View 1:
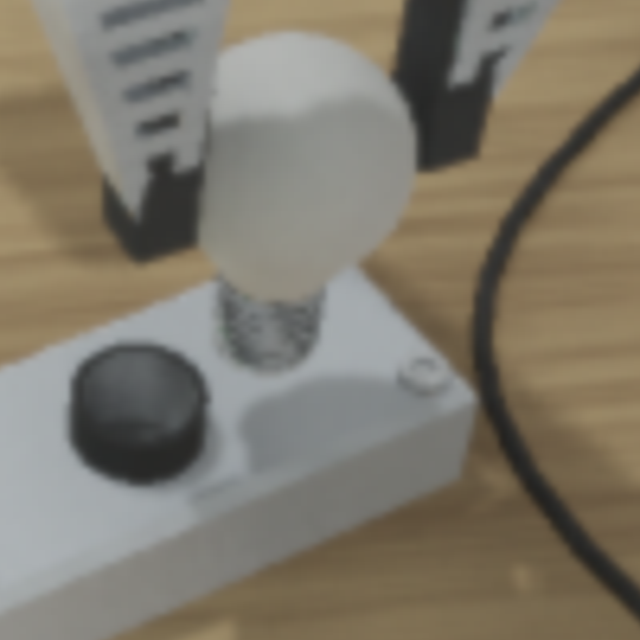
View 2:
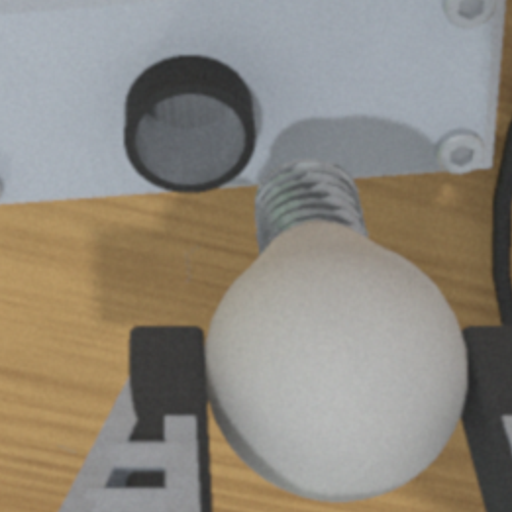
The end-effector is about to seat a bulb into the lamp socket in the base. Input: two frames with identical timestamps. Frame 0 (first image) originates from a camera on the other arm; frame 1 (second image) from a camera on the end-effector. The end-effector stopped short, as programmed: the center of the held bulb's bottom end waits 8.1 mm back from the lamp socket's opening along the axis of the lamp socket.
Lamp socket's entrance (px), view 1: [139, 393]
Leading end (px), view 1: [263, 336]
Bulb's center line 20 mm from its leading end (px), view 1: [279, 225]
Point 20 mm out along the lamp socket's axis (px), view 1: [148, 287]
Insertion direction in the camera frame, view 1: [0.04, 0.67, 0.74]
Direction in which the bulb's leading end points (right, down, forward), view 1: [0.04, 0.67, 0.74]
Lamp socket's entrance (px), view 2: [190, 140]
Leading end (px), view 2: [305, 198]
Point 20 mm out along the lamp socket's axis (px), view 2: [194, 232]
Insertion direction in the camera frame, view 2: [0.00, -0.59, 0.81]
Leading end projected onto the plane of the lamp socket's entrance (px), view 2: [299, 162]
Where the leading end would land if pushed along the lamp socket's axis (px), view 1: [257, 378]
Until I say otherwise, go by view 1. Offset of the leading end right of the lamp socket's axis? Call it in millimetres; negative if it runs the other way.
14.8
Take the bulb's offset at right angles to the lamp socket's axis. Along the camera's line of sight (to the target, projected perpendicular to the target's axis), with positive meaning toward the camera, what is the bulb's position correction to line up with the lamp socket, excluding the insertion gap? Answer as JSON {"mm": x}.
{"mm": 4.9}
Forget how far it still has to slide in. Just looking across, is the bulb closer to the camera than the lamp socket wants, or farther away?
farther away
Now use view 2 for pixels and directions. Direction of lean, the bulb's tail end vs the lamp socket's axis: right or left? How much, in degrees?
0°
